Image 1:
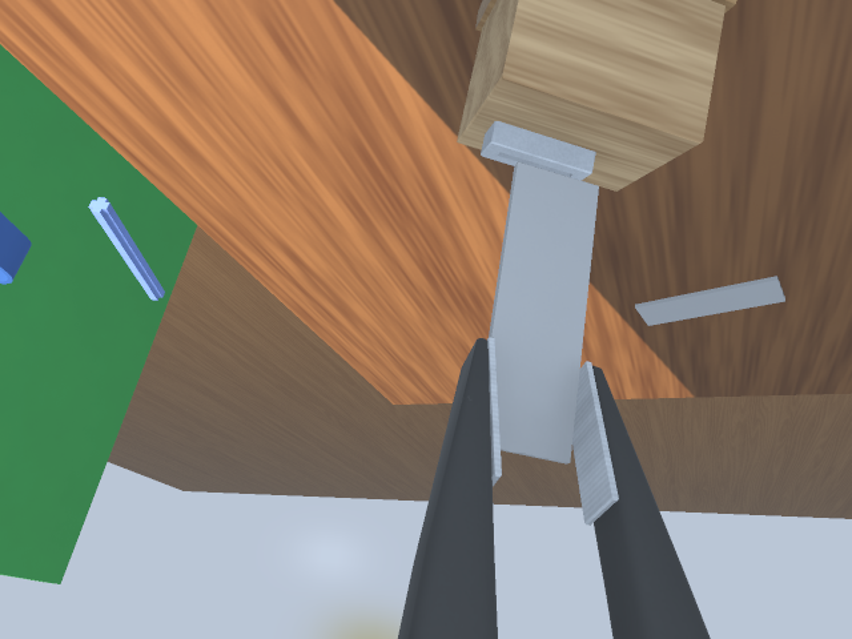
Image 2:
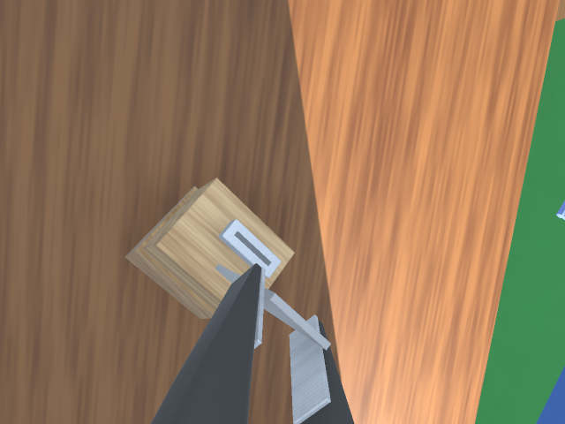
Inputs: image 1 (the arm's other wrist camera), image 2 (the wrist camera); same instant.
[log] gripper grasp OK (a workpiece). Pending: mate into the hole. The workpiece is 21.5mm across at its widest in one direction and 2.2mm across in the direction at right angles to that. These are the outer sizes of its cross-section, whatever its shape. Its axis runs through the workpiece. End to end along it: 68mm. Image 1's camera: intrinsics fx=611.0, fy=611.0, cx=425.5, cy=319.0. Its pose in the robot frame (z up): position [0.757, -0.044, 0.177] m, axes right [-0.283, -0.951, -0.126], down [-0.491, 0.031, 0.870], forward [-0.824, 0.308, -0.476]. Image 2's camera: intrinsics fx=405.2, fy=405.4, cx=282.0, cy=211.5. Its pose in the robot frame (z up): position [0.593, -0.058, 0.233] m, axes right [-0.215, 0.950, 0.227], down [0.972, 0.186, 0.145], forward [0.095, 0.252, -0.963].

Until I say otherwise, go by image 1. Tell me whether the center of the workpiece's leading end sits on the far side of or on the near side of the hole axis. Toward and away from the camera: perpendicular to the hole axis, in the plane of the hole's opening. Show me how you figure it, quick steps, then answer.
Image 1: tip at x=557, y=175, hole at x=535, y=165
Image 2: tip at x=235, y=282, hole at x=253, y=248
Let g be the gap along the axis, d the offset away from image 1's camera, and s the offset to the right in image 1
s ≈ 6.0 mm
In image 1 it looks 1.6 mm out along the axis: 0.92 g + 0.4 d - 0.01 s = 1.6
In image 2 it looks 13.1 mm across the axis (down is positive): -0.89 d - 0.46 s = 13.1
Solving: g = 9.6 mm, d = -17.8 mm
=> Near side
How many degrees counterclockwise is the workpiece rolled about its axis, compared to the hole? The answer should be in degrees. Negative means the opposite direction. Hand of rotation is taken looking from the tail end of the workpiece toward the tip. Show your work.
Across its tip, its midline runs from x=516, y=163 to x=596, y=187
Matched to the hole, that would run from x=516, y=163 to x=596, y=187
So it's rolled about 0°
=> 0
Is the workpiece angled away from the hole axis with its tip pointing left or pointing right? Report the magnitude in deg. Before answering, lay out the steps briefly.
Tip at x=557, y=175
50 mm back along its center line: x=531, y=373
If it were straight, that would be at x=517, y=375
The difference has a component of 12.7 px right
At about 4.46 px/mm, that's 12.7 / 4.46 = 2.8 mm
Its tail end leans asin(2.8 / 50) = 3° that way, so its tip points left
=> 3° left
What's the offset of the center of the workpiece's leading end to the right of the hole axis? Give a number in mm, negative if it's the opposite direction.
+6.0
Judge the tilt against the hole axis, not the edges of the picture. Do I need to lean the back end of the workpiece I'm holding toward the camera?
No.
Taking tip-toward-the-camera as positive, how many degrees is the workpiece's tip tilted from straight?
-9 degrees
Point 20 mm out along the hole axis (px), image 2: x=272, y=246
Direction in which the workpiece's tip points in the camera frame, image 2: [-0.36, 0.01, 0.93]
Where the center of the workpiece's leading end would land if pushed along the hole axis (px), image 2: x=227, y=282
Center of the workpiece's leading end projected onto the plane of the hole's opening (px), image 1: x=564, y=139
